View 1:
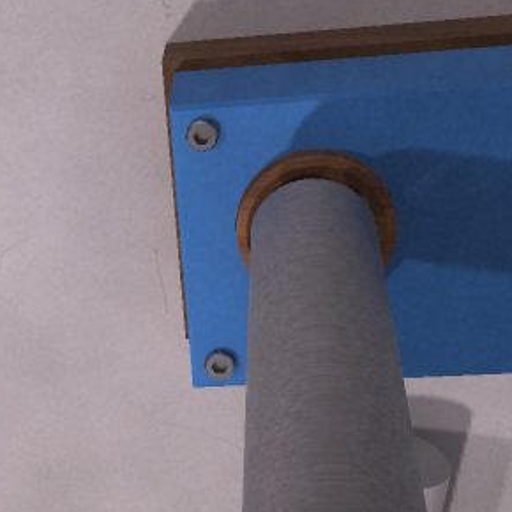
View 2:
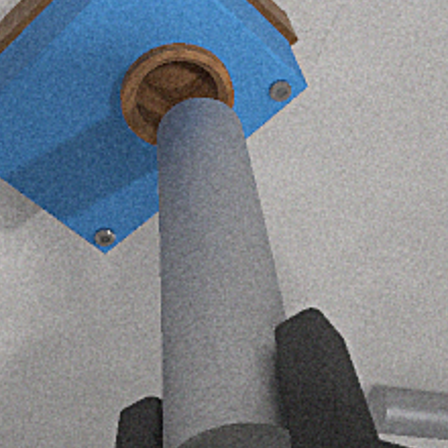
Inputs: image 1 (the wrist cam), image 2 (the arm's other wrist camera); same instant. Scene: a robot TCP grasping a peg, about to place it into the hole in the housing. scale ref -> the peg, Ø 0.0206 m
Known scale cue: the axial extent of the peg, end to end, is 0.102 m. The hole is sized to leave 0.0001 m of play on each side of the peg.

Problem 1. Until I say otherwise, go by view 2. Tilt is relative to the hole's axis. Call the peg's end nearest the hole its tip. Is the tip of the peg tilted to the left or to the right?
The tip is tilted to the right.
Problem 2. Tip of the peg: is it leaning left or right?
Right.
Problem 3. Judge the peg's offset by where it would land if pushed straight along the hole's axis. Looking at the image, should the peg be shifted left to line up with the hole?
Yes
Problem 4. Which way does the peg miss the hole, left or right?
right
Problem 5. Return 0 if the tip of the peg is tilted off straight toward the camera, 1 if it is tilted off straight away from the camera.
1
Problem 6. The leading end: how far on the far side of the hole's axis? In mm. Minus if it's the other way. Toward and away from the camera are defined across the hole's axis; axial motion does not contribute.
2.9
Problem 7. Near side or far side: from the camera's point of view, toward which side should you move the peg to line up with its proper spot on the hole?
Near side
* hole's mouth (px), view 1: (316, 232)
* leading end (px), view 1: (313, 234)
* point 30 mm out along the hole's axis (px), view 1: (331, 300)
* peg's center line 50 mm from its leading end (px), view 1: (325, 413)
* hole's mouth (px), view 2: (178, 101)
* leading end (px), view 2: (200, 137)
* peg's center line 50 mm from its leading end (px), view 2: (215, 257)
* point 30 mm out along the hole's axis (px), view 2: (189, 171)
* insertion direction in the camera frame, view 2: [0.03, -0.50, 0.86]
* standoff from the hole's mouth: 13.1 mm
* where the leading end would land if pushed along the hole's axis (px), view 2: (194, 109)
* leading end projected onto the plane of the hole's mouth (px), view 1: (307, 209)
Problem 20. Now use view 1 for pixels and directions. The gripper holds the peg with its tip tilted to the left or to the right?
The tip is tilted to the right.
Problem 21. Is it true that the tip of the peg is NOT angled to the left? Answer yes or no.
yes
